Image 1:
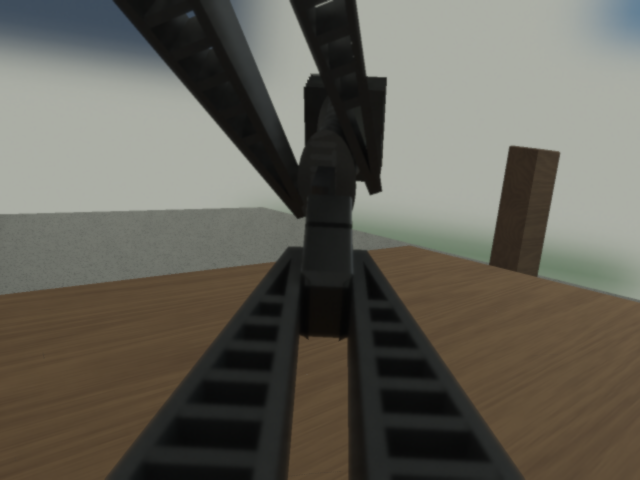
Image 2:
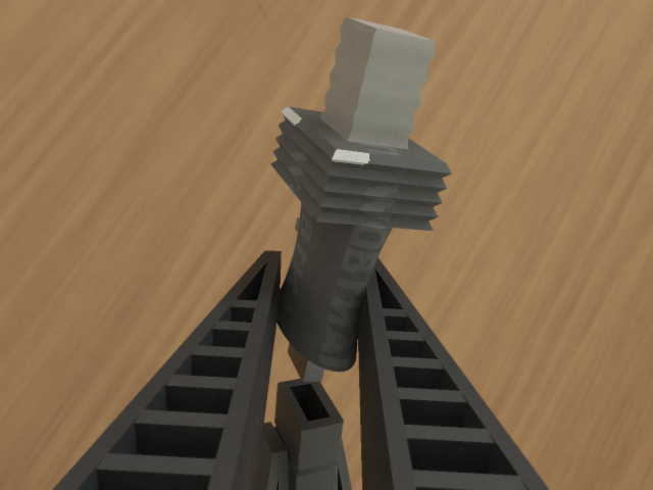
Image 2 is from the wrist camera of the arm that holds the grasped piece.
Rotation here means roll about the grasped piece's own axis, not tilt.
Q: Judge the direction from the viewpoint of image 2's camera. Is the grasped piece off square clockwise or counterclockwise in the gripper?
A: Counterclockwise

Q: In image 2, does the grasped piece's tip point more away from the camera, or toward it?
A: Away
